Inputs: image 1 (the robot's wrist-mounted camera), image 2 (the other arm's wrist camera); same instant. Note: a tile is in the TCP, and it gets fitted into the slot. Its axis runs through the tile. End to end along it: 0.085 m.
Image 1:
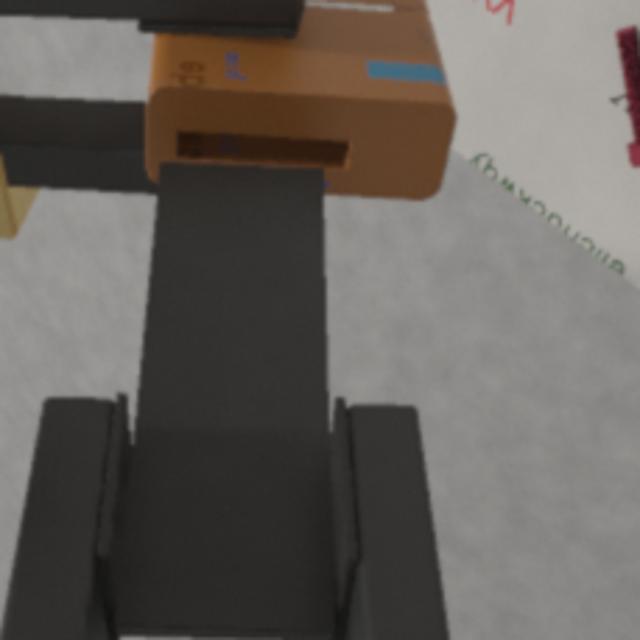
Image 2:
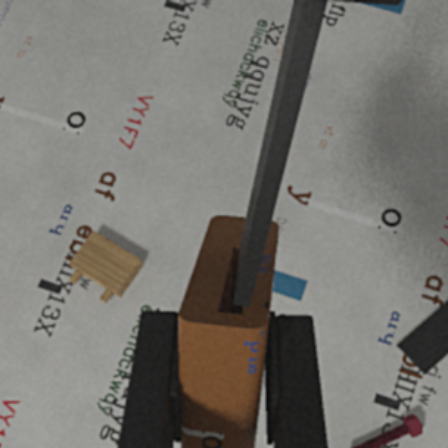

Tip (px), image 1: (241, 172)
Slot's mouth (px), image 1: (263, 150)
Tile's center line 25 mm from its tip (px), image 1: (237, 281)
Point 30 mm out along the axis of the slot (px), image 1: (267, 260)
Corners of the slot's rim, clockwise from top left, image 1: (177, 131), (350, 142), (345, 169), (177, 158)
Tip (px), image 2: (245, 270)
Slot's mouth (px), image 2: (237, 277)
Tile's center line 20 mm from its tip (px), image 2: (265, 185)
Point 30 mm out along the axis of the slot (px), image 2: (245, 144)
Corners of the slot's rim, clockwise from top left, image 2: (233, 246), (254, 248), (242, 314), (217, 311)
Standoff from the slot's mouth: 4.1 mm
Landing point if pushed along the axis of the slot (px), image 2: (243, 286)
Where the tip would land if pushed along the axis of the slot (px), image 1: (241, 158)
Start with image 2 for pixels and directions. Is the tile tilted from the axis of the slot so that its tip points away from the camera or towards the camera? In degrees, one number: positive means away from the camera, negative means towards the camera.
2
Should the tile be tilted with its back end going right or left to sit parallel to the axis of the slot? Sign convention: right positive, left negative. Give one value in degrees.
-8
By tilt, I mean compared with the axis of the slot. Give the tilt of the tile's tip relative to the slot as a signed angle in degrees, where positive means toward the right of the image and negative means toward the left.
-8°
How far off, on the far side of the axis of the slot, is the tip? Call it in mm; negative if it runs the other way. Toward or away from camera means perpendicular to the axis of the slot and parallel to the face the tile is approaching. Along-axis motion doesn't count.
-3.6
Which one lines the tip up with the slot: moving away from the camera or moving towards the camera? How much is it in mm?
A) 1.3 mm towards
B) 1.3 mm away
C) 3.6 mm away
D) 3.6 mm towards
C
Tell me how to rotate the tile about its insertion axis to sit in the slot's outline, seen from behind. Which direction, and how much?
Clockwise, 3 degrees
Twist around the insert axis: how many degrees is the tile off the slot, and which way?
3°, counterclockwise
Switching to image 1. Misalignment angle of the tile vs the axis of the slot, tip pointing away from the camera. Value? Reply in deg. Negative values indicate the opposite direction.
-8
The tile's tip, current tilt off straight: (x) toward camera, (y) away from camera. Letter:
x
